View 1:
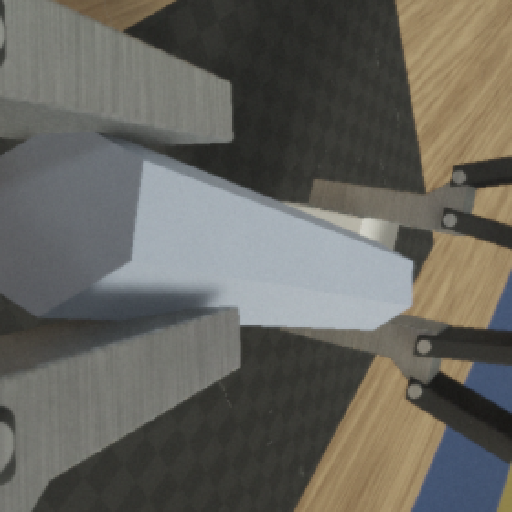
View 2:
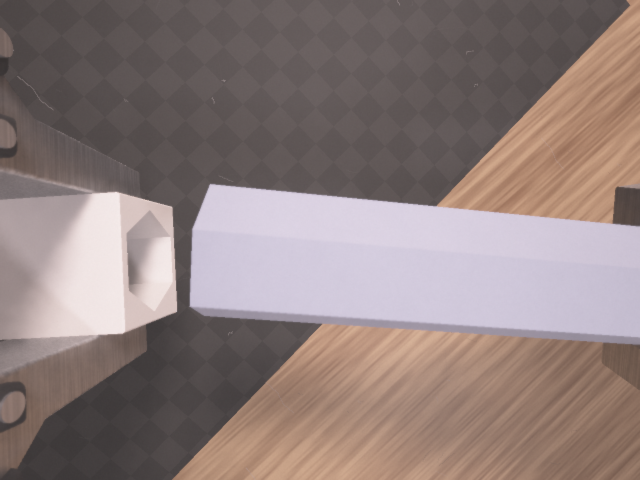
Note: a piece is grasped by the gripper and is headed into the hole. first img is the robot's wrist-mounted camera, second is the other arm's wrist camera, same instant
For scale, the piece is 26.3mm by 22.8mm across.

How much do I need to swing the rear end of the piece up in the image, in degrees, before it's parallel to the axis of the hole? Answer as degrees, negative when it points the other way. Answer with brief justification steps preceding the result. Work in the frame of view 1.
Tip at [374, 284]
50 mm back along its center line: [295, 267]
If it were straight, that would be at [315, 304]
The difference has a component of 40.5 px up in the image
At about 4.48 px/mm, that's 40.5 / 4.48 = 9.0 mm
Its rear end leans asin(9.0 / 50) = 10° that way, so its tip points down in the image
Answer: -10

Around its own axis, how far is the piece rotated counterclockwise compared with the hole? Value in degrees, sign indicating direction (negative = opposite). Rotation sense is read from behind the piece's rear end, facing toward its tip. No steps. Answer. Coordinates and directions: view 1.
13

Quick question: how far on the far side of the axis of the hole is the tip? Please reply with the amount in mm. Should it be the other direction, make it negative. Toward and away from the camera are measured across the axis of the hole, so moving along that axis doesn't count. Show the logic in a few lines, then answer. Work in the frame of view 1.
View 1: tip at [374, 284], hole at [310, 258]
View 2: tip at [207, 252], hole at [152, 260]
Let g be the gap along the axis, d the offset away from view 1's camera, and s the offset downward in view 1
s ≈ 12.3 mm
In view 1 it looks -17.0 mm out along the axis: 0.34 g + 0.94 d - 0.07 s = -17.0
In view 2 it looks 9.7 mm out along the axis: 0.89 g + 0.41 d - 0.18 s = 9.7
Solving: g = 25.6 mm, d = -26.4 mm
Answer: -26.4

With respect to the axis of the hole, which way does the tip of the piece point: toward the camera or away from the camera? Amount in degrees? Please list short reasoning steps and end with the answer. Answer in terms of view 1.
Tip at [374, 284]
50 mm back along its center line: [295, 267]
If it were straight, that would be at [315, 304]
The difference has a component of 14.1 px away from the camera
At about 4.53 px/mm, that's 14.1 / 4.53 = 3.1 mm
Its rear end leans asin(3.1 / 50) = 4° that way, so its tip points toward the camera
Answer: Toward, 4°
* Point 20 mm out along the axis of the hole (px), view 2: [224, 256]
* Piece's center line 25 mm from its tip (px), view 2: [334, 262]
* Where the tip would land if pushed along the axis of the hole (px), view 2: [78, 259]
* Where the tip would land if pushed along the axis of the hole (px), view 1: [395, 278]

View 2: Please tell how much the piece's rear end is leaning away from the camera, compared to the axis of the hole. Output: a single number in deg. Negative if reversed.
7
